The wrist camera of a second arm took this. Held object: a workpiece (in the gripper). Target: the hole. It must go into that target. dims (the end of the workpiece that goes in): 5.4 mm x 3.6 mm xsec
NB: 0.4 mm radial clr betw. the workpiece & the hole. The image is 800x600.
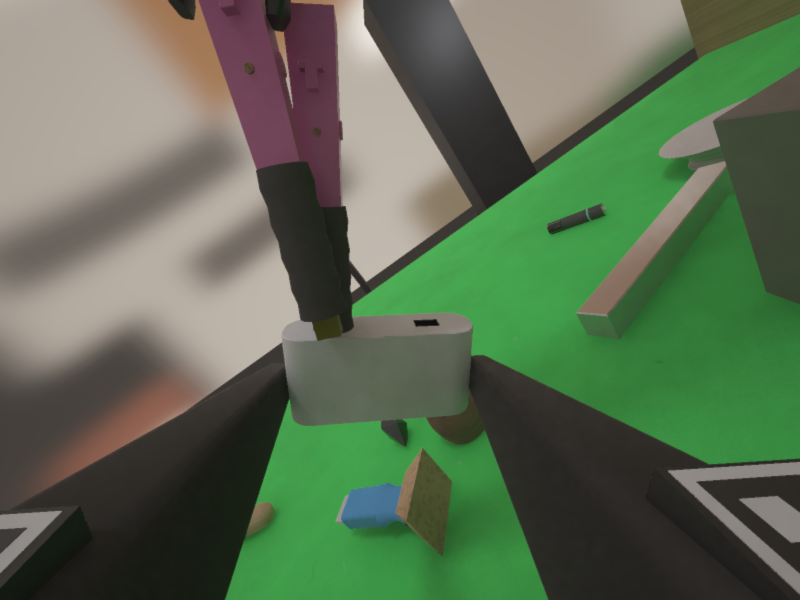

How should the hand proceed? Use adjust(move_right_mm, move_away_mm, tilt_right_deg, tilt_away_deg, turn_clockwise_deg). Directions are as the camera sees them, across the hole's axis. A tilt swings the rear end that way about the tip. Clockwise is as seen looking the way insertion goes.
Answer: adjust(23.2, 11.7, 10, 1, -1)
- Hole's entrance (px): [426, 322]
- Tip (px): [330, 335]
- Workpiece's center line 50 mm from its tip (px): [256, 76]
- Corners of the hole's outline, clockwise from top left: [413, 320], [436, 319], [439, 325], [416, 326]
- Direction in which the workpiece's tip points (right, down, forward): [0.18, 0.93, 0.33]
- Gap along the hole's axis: 2 mm
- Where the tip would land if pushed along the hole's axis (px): [331, 345]
